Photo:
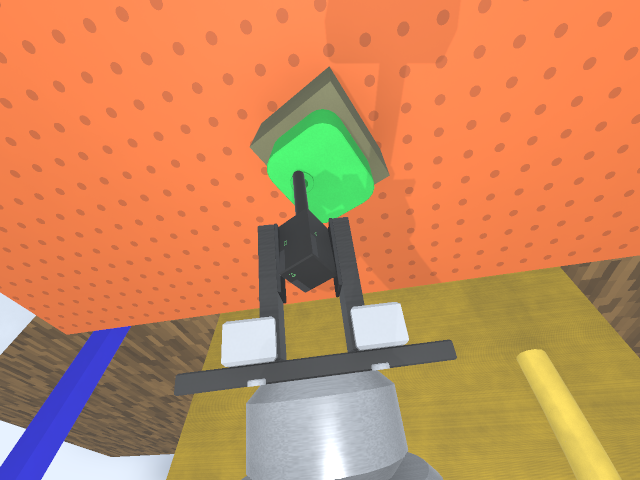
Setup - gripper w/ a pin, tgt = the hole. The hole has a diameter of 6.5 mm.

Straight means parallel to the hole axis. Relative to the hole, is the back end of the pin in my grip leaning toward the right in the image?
Yes
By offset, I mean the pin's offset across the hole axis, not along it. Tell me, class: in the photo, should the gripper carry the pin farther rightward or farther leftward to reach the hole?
It should carry it farther rightward.
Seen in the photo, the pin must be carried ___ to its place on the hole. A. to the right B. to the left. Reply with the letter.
A
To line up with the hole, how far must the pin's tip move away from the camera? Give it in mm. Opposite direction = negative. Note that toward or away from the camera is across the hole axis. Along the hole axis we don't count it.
5
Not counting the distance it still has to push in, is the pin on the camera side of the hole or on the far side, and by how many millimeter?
On the camera side, 5 mm.
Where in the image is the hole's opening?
(302, 183)
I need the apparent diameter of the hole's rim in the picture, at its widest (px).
12 px
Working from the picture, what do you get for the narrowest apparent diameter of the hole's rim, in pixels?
11 px
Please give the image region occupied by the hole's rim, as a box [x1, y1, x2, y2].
[296, 178, 308, 188]
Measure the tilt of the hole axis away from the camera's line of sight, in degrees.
30°
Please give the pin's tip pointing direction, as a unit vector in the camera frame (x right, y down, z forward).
[-0.11, -0.68, 0.73]
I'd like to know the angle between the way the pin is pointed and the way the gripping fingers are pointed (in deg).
21°
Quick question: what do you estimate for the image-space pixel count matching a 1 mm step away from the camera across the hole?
1.6
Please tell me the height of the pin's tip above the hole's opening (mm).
0 mm
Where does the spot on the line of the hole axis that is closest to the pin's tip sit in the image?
(302, 184)
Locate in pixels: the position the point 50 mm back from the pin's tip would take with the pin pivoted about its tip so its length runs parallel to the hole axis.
(289, 237)
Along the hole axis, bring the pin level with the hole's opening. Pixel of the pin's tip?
(298, 174)
